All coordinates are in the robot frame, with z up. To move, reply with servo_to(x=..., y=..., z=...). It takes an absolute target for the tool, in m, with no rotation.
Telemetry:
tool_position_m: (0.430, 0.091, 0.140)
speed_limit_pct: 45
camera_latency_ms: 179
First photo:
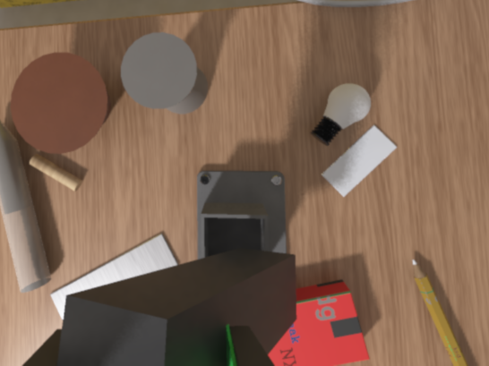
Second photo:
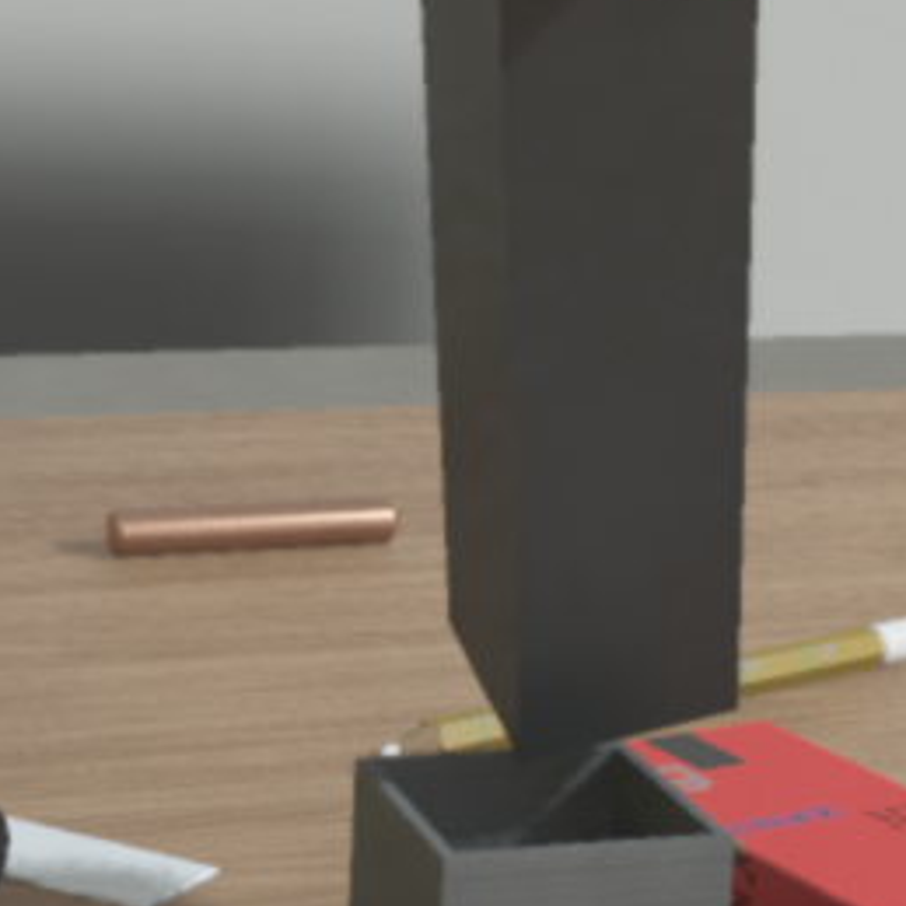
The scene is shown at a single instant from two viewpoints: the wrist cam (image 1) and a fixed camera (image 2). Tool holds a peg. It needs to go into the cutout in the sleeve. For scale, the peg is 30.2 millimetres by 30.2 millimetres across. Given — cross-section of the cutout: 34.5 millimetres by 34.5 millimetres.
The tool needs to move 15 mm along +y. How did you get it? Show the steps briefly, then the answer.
Now at (0.430, 0.091, 0.140)
Move by (0.000, 0.015, 0.000)
x: 0.430 + 0.000 = 0.430
y: 0.091 + 0.015 = 0.106
z: 0.140 + 0.000 = 0.140
Answer: servo_to(x=0.430, y=0.106, z=0.140)
